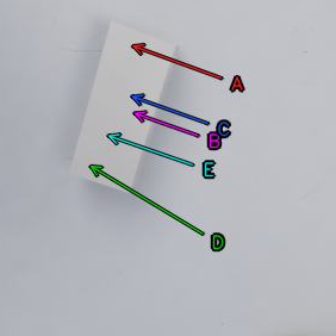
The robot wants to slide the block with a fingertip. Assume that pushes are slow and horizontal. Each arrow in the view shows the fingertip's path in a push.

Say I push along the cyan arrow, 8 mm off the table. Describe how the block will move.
It slides, and turns clockwise by about 35° (seen from above).
